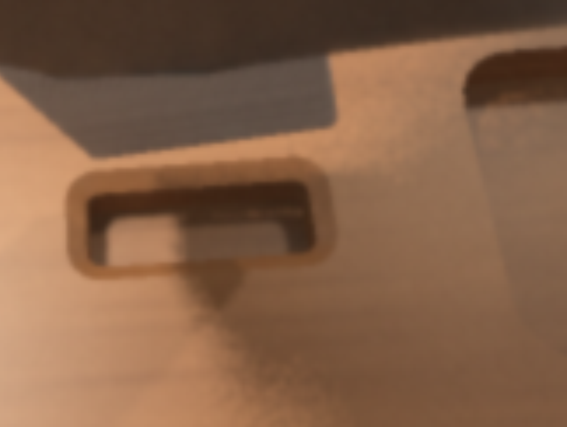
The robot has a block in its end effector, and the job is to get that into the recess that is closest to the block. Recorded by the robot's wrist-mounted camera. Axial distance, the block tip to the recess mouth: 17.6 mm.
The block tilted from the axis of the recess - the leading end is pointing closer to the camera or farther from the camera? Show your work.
Leading end at (206, 107)
10 mm back along its center line: (187, 75)
If it were straight, that would be at (209, 57)
The difference has a component of 17.2 px closer to the camera
At about 10.45 px/mm, that's 17.2 / 10.45 = 1.6 mm
Its rear end leans asin(1.6 / 10) = 9° that way, so its leading end points farther from the camera
Answer: Farther
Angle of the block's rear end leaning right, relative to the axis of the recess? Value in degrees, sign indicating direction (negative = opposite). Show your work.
Leading end at (206, 107)
10 mm back along its center line: (187, 75)
If it were straight, that would be at (209, 57)
The difference has a component of 20.3 px left
At about 11.81 px/mm, that's 20.3 / 11.81 = 1.7 mm
Its rear end leans asin(1.7 / 10) = 10° that way, so its leading end points right
Answer: -10
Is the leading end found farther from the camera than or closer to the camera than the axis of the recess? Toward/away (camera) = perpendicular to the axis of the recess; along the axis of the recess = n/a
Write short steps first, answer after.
Leading end at (206, 107), recess at (199, 216)
Gap along the axis ≈ 17.6 mm
Pushed straight in, it lands at (202, 175)
Its miss has a component of 41.2 px farther from the camera
Scale that way ≈ 8.8 px/mm
Offset = 41.2 / 8.8 = 4.7 mm
Answer: Farther
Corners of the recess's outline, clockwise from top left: (82, 188), (309, 172), (320, 246), (86, 262)
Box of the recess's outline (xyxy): [82, 172, 320, 262]
